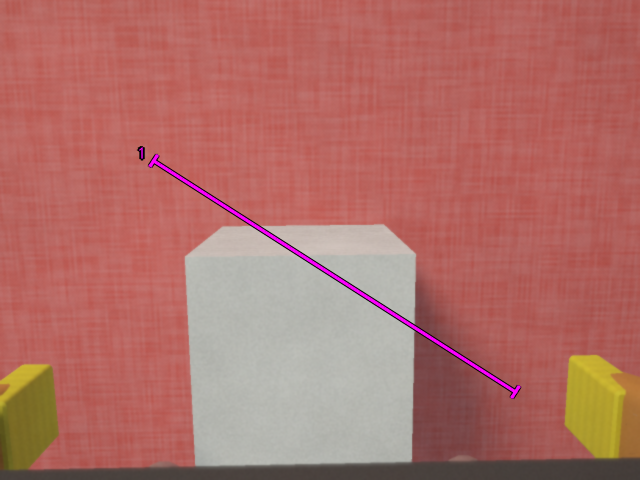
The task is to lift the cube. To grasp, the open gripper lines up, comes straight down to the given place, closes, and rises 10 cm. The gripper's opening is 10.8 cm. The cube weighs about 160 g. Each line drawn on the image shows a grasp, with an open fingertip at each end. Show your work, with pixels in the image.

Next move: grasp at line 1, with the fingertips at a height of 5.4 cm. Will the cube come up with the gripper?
Open fingertips: (153, 160) and (515, 391)
Way in: clear.
The fingers overlap it by 0.2 cm from their tips.
They meet a corner or a slope.
That's too steep for friction to hold.
Answer: No
